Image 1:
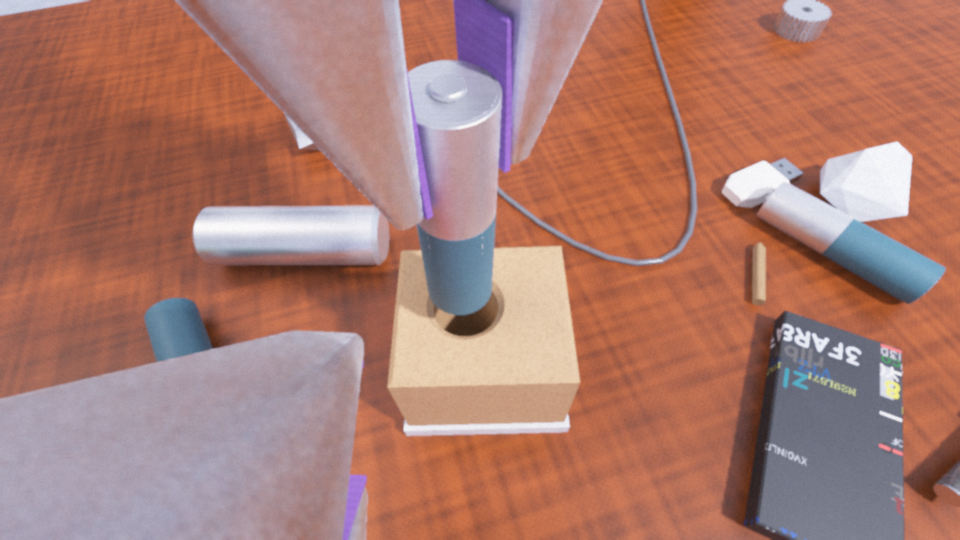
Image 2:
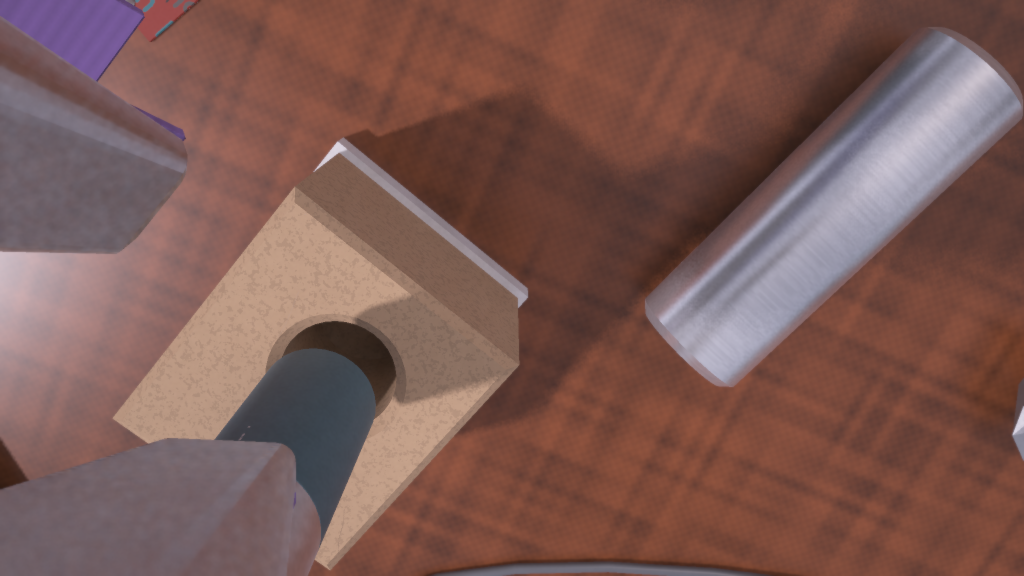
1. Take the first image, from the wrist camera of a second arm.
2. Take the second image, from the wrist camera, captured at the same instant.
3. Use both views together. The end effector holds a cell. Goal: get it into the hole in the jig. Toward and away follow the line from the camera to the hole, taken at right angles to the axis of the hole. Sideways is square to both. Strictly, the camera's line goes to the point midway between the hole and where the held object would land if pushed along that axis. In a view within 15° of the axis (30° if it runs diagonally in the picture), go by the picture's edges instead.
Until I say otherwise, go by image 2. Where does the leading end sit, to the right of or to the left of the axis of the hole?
Left
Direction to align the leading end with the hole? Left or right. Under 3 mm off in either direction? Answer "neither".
neither
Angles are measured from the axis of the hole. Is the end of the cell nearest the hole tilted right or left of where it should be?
right
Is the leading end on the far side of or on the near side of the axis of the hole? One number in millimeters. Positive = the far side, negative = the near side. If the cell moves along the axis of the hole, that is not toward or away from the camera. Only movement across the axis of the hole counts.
-1.1
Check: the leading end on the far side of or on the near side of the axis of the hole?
Near side
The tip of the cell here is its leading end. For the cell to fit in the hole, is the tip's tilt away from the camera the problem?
No
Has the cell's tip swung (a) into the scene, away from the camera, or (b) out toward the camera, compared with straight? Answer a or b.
b
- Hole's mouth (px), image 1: (465, 304)
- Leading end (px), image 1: (460, 287)
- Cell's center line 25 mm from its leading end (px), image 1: (456, 234)
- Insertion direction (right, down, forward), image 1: [0.03, 0.56, 0.83]
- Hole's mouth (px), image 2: (336, 380)
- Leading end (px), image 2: (318, 401)
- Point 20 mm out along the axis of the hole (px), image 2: (310, 433)
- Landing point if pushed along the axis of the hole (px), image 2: (333, 372)
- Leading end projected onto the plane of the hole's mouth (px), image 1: (462, 307)
